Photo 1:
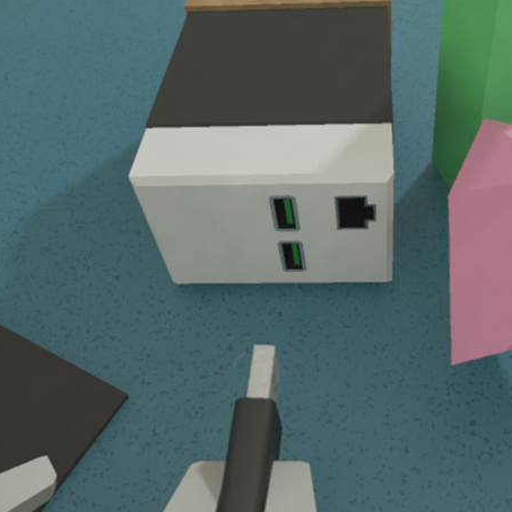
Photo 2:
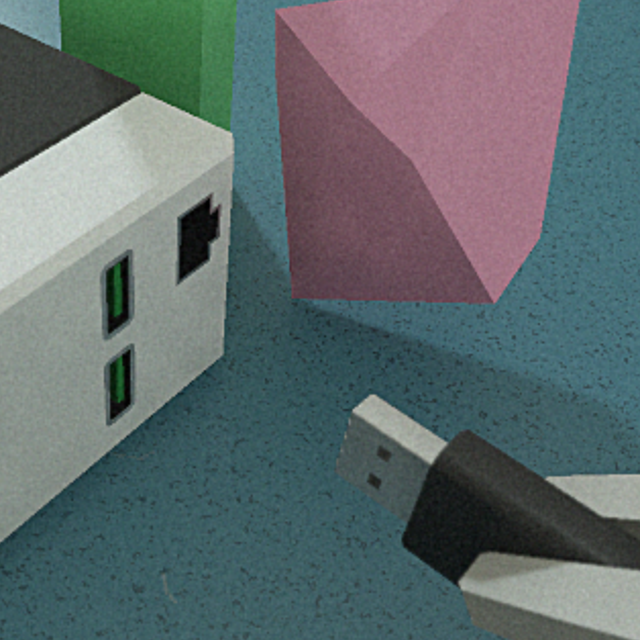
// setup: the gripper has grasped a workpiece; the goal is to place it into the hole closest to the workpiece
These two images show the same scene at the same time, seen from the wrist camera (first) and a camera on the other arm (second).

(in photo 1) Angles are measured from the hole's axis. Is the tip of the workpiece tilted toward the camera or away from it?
toward
